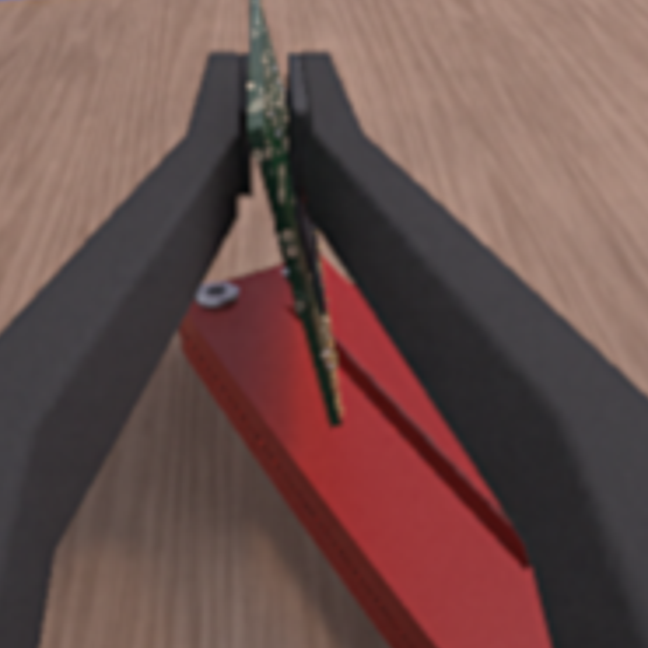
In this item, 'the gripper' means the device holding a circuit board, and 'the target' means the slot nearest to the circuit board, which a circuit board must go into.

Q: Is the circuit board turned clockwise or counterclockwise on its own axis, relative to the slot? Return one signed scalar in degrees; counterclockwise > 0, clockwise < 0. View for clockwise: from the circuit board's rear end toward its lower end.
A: -23
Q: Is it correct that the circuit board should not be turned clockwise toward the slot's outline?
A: Yes
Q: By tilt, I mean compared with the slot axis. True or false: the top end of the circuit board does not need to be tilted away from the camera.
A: True
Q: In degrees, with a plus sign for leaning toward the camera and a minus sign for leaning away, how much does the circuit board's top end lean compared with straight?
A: -4°
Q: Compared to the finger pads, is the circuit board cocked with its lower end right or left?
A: Right
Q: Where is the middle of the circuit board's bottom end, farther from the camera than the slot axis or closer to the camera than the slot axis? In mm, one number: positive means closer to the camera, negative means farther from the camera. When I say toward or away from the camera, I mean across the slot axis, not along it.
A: -15
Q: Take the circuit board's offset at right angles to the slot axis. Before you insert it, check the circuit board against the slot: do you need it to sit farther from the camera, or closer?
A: Closer
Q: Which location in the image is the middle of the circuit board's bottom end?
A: [321, 298]
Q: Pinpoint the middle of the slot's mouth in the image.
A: [395, 415]
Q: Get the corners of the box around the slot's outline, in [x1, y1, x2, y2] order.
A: [285, 301, 544, 568]
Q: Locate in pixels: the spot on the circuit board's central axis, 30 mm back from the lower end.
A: [269, 102]
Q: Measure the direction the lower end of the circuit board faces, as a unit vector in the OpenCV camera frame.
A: [0.25, 0.92, 0.29]
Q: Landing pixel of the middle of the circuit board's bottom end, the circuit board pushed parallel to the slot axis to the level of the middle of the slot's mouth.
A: [324, 353]
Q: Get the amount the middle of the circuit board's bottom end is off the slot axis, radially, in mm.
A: 18 mm
